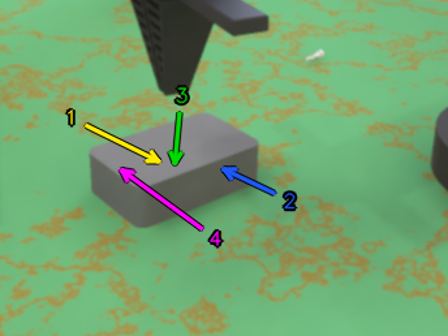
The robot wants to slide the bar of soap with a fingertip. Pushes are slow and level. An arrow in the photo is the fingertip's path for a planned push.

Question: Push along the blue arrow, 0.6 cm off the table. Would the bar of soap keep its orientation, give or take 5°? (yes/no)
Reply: no
